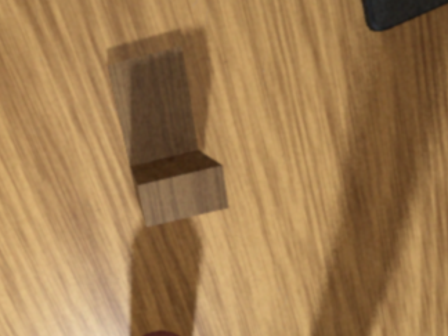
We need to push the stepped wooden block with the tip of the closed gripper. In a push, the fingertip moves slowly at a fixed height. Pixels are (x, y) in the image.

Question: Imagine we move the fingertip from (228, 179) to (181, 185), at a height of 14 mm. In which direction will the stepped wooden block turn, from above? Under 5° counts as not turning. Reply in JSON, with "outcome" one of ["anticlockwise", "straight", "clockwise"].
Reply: {"outcome": "clockwise"}

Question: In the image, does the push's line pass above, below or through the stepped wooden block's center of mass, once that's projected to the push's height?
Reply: Below it

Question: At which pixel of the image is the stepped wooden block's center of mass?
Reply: (167, 162)

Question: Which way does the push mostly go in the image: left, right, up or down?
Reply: left
